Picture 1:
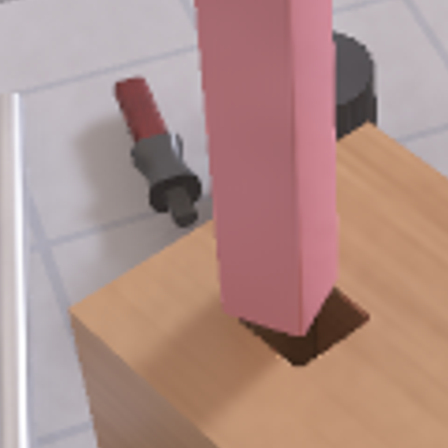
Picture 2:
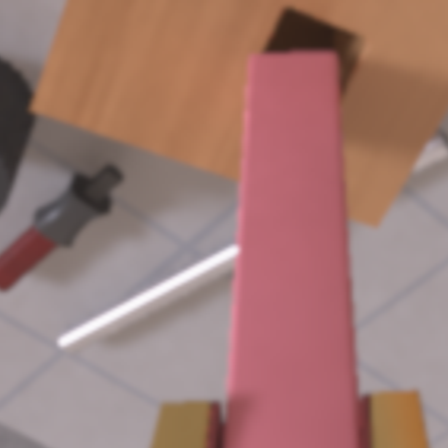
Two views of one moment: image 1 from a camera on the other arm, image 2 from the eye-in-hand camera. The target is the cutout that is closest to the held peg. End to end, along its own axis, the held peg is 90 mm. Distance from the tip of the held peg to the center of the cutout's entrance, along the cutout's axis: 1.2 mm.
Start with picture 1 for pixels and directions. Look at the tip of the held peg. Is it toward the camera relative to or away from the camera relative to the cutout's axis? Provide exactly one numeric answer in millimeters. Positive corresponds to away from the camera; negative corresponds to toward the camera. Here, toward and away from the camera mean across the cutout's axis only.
5.2
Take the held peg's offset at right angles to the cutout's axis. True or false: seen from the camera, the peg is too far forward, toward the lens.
False
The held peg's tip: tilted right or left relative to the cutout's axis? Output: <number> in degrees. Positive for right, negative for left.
-2
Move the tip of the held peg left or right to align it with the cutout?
Right
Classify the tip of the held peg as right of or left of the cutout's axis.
Left
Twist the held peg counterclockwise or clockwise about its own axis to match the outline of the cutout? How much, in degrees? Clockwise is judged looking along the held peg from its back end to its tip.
25° clockwise
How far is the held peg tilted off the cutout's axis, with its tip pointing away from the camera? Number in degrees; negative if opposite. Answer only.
3
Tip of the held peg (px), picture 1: [280, 292]
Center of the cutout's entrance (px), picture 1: [304, 318]
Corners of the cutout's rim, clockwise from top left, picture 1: [239, 318], [310, 270], [369, 318], [298, 368]
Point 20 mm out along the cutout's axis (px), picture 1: [296, 231]
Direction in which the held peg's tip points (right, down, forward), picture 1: [-0.08, 0.75, 0.66]
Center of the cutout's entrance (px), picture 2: [310, 60]
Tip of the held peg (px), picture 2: [295, 92]
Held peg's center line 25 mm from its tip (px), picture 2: [295, 173]
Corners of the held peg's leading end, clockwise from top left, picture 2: [248, 53], [337, 52], [339, 127], [254, 130]
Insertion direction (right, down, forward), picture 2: [-0.08, -0.65, 0.75]
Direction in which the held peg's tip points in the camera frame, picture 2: [-0.10, -0.61, 0.78]
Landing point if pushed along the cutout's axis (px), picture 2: [295, 88]
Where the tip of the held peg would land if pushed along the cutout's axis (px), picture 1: [281, 297]
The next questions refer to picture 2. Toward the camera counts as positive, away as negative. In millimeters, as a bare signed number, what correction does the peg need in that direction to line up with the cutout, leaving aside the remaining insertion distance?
5.7
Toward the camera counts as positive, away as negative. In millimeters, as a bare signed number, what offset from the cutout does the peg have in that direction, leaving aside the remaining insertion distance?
-5.7
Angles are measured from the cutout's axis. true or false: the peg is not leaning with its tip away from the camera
false
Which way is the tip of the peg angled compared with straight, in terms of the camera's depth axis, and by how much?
Away from the camera, 3°
